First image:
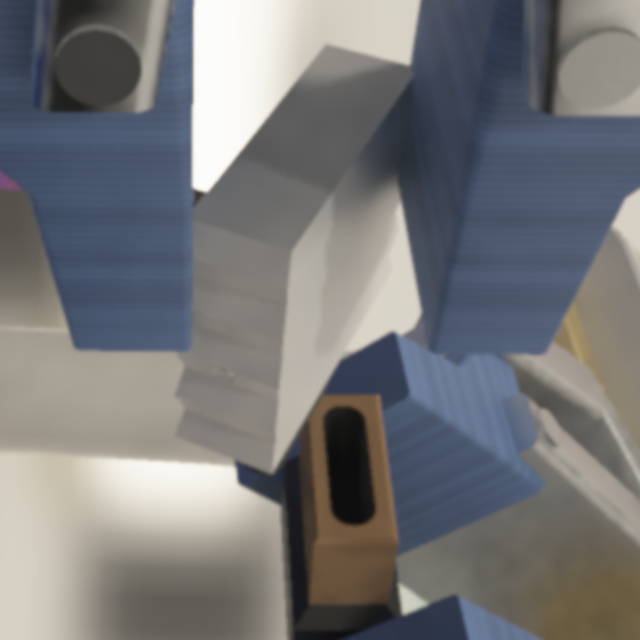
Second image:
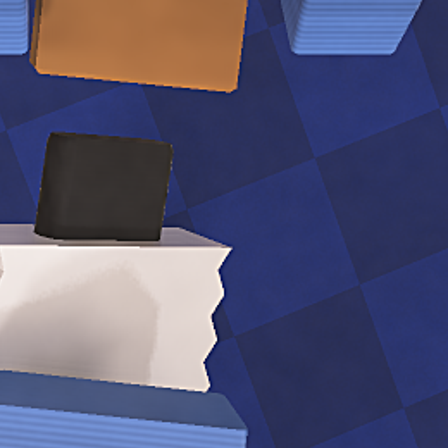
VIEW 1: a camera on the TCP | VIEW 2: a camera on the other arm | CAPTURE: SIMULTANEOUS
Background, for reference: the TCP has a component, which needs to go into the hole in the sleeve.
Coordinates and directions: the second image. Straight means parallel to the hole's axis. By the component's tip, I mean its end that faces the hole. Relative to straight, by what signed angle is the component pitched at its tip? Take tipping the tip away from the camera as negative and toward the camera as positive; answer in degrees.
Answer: -2°
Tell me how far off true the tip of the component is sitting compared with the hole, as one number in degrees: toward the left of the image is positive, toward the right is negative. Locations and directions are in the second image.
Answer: -2°
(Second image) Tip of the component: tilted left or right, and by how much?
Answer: Right by 2°
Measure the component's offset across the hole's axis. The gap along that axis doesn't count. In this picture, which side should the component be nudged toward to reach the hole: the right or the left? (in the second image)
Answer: It should be nudged toward the right.
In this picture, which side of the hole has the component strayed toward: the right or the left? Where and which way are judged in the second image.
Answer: It has strayed toward the left.
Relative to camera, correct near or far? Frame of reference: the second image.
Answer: Near
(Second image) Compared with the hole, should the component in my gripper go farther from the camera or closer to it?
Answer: It should go closer to the camera.
